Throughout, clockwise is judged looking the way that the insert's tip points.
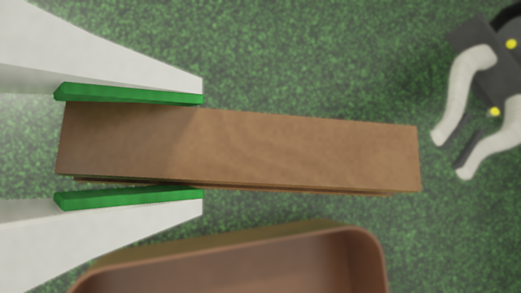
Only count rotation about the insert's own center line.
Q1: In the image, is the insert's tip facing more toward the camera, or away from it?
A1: away
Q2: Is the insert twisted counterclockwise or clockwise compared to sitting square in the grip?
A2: counterclockwise
